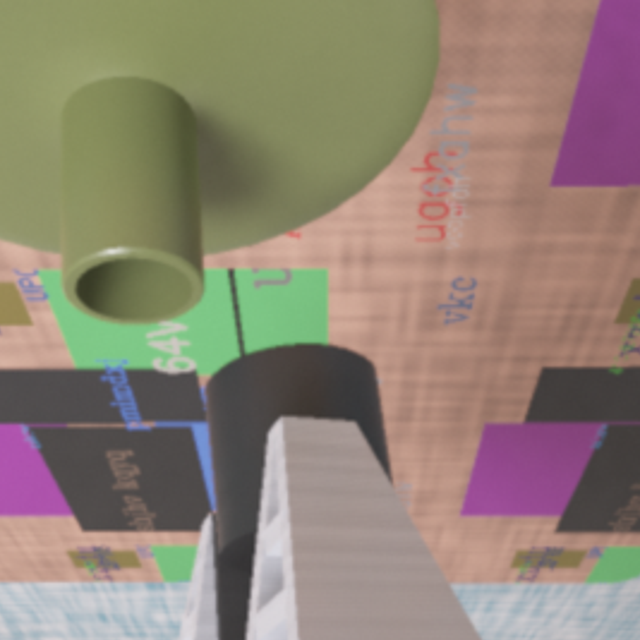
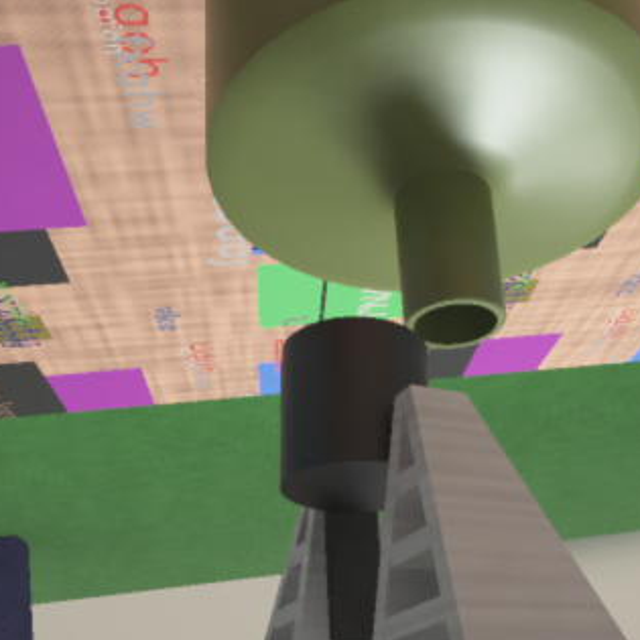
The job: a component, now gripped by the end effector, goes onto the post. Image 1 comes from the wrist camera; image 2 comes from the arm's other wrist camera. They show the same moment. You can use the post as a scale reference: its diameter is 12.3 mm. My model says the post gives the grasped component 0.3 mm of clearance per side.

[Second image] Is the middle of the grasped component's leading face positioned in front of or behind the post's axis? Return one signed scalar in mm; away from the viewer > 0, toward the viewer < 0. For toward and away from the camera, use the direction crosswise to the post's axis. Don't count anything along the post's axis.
-8.5
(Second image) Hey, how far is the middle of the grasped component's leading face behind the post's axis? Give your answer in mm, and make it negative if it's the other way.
-8.5
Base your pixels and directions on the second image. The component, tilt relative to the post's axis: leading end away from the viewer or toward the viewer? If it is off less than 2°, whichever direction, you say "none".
none
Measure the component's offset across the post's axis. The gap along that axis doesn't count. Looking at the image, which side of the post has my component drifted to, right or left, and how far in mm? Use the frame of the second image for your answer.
Left, 11.5 mm
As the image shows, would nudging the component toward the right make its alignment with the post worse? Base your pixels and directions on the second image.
No
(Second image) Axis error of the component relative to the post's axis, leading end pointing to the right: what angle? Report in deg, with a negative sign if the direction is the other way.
2.1
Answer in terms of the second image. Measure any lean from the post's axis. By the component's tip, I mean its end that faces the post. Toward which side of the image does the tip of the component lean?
Right
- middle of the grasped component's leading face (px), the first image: [290, 383]
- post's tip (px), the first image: [134, 290]
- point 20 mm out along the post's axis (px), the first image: [140, 508]
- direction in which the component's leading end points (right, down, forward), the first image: [-0.11, -0.95, 0.30]
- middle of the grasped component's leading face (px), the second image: [354, 351]
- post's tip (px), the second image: [455, 325]
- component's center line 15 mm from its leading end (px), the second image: [357, 483]
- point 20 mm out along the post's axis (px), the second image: [471, 484]
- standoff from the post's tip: 6.7 mm
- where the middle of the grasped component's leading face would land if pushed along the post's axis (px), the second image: [351, 296]
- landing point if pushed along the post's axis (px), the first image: [285, 317]
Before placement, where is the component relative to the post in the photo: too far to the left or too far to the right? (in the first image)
It's too far to the right.
